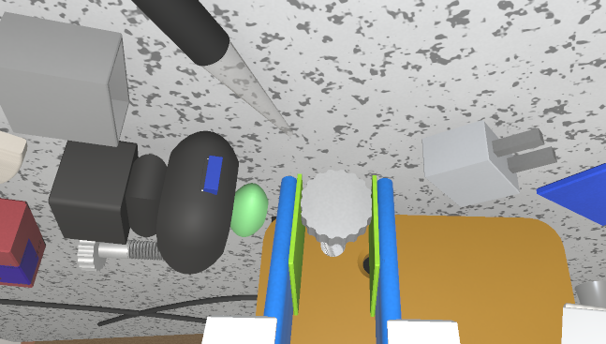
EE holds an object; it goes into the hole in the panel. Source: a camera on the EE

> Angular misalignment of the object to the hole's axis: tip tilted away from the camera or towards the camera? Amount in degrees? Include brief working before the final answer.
Tip at [333, 244]
30 mm back along its center line: [336, 209]
If it were straight, that would be at [333, 205]
The difference has a component of 2.8 px towards the camera
At about 3.5 px/mm, that's 2.8 / 3.5 = 0.8 mm
Its tail end leans asin(0.8 / 30) = 2° that way, so its tip points away from the camera
Answer: away, 2°

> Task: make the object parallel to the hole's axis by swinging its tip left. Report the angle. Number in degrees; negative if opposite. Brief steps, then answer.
Tip at [333, 244]
30 mm back along its center line: [336, 209]
If it were straight, that would be at [333, 205]
The difference has a component of 3.5 px right
At about 3.78 px/mm, that's 3.5 / 3.78 = 0.9 mm
Its tail end leans asin(0.9 / 30) = 2° that way, so its tip points left
Answer: -2

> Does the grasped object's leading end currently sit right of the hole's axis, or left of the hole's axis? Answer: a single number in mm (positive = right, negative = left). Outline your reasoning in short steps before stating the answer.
Tip at [333, 244], hole at [375, 261]
Gap along the axis ≈ 20.0 mm
Pushed straight in, it lands at [333, 265]
Its miss has a component of 41.3 px left
Scale that way ≈ 2.91 px/mm
Offset = 41.3 / 2.91 = 14.2 mm
Answer: -14.2

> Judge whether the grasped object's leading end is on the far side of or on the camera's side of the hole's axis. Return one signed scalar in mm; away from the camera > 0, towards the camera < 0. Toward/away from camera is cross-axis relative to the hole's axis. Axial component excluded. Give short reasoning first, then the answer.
Tip at [333, 244], hole at [375, 261]
Gap along the axis ≈ 20.0 mm
Pushed straight in, it lands at [333, 265]
Its miss has a component of 7.8 px towards the camera
Scale that way ≈ 2.84 px/mm
Offset = 7.8 / 2.84 = 2.7 mm
Answer: -2.7

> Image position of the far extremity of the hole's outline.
[376, 250]

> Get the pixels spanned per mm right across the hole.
2.9

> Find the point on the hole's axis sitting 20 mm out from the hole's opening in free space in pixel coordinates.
[379, 241]

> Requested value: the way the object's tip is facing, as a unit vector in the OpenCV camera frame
[-0.04, 0.49, 0.87]

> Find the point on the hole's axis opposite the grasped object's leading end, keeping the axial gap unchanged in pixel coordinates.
[379, 241]

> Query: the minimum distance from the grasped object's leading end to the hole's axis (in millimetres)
14.5 mm
